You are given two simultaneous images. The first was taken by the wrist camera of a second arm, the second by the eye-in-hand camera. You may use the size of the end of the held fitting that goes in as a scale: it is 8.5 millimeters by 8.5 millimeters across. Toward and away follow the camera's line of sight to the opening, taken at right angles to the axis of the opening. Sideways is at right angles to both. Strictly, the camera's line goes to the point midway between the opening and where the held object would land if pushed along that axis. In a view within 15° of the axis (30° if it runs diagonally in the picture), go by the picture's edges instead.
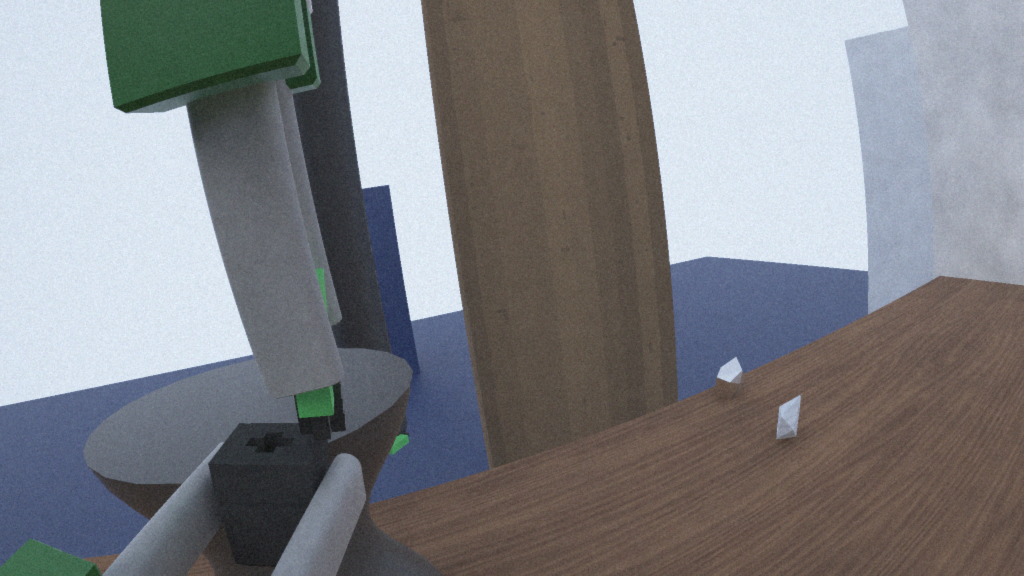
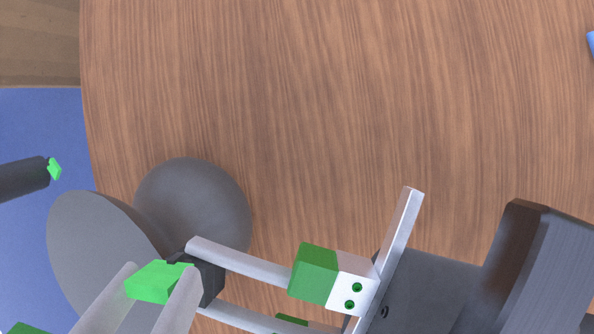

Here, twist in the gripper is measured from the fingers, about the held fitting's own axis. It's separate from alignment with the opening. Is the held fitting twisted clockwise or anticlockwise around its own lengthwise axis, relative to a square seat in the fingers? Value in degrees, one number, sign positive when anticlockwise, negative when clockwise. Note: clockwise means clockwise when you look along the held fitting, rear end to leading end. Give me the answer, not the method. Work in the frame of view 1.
-1
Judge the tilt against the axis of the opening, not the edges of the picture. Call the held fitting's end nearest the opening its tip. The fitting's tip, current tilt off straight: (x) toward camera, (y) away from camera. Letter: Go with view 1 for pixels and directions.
y
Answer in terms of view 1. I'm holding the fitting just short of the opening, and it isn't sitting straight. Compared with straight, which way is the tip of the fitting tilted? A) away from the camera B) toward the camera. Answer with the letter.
A
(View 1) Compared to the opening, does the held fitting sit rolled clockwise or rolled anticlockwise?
Anticlockwise
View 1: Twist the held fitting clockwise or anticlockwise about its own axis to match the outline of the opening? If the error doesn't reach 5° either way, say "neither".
Clockwise
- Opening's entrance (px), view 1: [269, 442]
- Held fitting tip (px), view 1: [323, 429]
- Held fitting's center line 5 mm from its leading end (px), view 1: [319, 405]
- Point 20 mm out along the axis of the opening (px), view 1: [254, 339]
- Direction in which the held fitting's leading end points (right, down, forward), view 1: [0.01, 0.97, 0.23]
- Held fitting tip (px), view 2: [182, 262]
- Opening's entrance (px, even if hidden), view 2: [184, 283]
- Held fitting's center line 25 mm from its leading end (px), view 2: [150, 289]
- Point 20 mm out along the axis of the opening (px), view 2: [158, 305]
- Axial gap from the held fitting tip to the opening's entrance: 2.7 mm
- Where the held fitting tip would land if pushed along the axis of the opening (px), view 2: [185, 259]
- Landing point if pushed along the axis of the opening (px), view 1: [325, 442]
